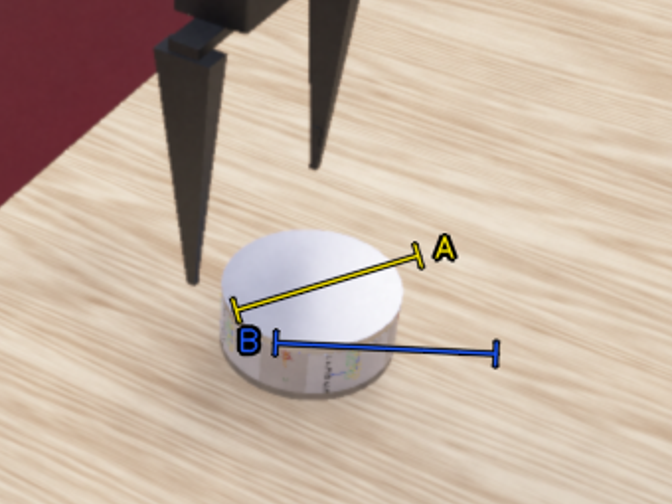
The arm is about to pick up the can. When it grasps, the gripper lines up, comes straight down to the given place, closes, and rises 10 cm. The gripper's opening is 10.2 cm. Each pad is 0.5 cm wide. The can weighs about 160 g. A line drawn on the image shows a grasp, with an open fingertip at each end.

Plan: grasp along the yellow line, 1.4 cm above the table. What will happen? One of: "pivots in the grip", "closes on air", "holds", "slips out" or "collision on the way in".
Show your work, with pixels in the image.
Open fingertips: (236, 310) and (418, 255)
Way in: a finger hits the can at (239, 280).
Answer: collision on the way in
